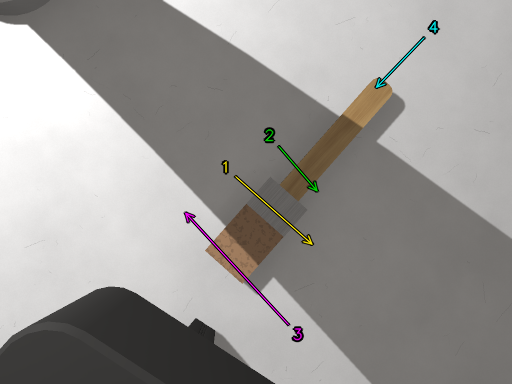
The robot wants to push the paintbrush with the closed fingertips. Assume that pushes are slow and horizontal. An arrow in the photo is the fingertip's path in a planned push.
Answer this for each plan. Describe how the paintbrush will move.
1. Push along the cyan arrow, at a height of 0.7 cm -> It slides along with almost no turn.
